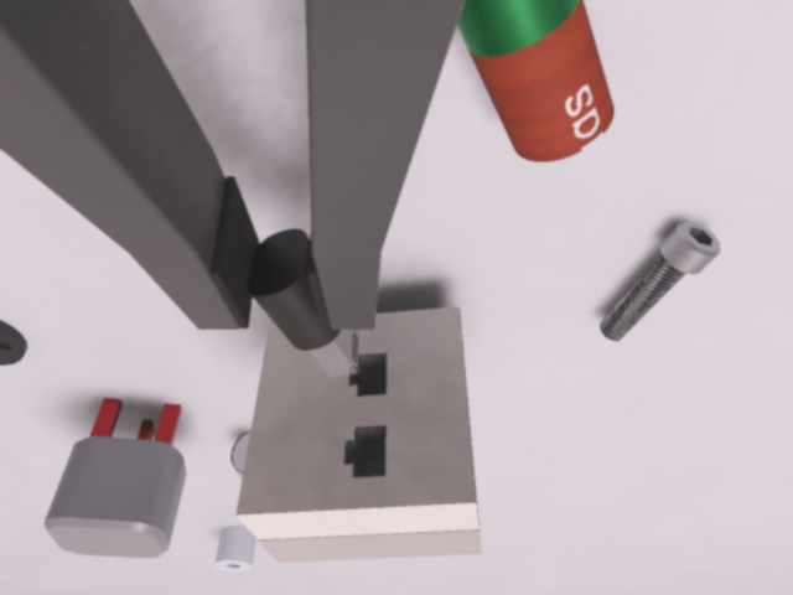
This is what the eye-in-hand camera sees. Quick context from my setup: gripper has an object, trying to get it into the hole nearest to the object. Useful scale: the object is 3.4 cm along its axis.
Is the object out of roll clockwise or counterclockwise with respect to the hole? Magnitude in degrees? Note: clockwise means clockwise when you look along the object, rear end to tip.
0 deg
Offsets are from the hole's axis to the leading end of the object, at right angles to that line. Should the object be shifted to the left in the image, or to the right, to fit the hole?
It should be shifted to the right.
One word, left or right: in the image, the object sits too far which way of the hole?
left
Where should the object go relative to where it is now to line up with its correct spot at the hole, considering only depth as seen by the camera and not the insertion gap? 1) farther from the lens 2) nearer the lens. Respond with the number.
1
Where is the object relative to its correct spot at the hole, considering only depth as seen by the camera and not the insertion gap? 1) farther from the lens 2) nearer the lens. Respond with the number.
2
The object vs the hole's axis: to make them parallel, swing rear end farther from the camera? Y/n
No
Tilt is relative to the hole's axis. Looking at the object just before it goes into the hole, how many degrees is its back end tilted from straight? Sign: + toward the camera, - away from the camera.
-4°
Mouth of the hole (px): (372, 374)
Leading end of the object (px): (345, 355)
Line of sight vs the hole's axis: 34 deg
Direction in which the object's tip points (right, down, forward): [0.33, 0.61, 0.72]
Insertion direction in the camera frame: [0.14, 0.64, 0.76]
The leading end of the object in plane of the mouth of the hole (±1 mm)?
No
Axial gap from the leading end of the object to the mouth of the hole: 14 mm
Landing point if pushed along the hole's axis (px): (356, 385)
